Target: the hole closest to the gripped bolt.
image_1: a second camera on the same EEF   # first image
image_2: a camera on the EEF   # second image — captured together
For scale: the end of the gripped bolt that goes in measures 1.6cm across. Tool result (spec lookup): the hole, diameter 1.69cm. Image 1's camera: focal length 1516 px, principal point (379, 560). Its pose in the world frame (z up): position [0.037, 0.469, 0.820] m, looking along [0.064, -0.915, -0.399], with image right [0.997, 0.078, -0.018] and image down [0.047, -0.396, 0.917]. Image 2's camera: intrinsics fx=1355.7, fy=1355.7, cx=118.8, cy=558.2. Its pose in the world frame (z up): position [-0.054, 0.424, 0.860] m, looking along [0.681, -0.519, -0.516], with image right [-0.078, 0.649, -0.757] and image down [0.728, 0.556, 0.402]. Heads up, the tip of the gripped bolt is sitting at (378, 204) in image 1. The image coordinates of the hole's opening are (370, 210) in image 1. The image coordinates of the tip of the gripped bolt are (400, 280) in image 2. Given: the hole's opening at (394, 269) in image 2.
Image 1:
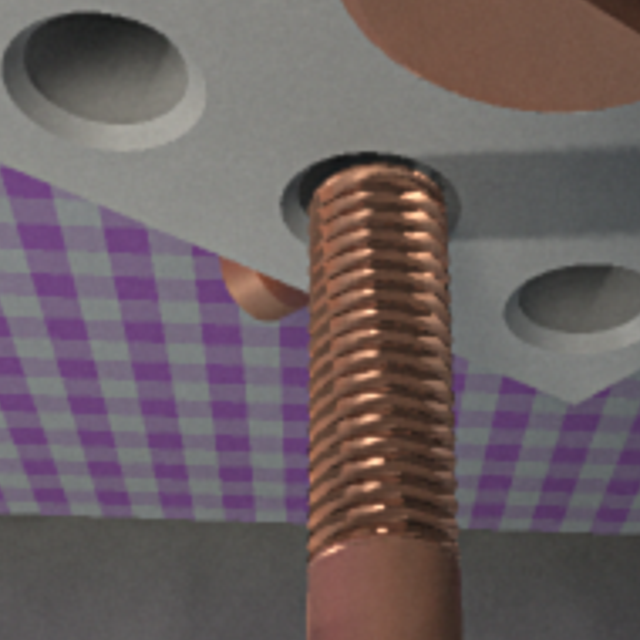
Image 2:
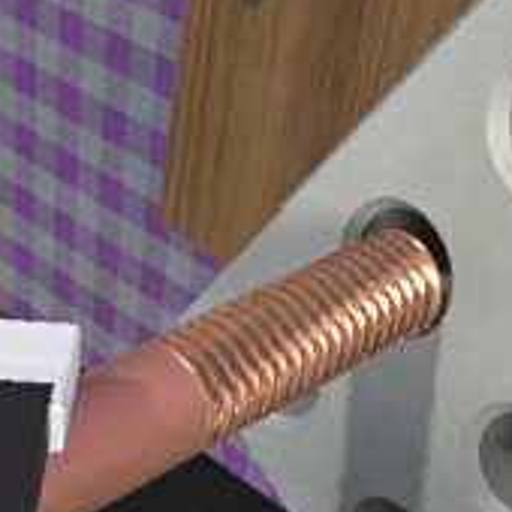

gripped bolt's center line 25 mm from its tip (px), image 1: (381, 394)
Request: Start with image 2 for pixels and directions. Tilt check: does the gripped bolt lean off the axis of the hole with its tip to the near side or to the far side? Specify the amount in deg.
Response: 0 deg
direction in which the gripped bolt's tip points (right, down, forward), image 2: [0.74, -0.44, 0.51]
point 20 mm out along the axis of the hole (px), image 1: (366, 360)
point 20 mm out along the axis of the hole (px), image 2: (298, 312)
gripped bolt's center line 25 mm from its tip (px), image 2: (280, 342)
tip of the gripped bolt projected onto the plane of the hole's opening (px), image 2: (402, 279)
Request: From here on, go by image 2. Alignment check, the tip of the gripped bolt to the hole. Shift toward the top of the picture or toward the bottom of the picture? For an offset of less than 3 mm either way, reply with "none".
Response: none
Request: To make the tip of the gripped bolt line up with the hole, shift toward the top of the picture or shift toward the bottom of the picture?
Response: up
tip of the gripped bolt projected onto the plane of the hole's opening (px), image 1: (378, 201)
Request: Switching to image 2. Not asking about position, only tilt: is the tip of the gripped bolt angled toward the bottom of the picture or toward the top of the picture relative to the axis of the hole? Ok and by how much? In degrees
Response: up, 2 deg
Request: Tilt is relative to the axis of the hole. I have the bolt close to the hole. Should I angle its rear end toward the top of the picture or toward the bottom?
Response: Top
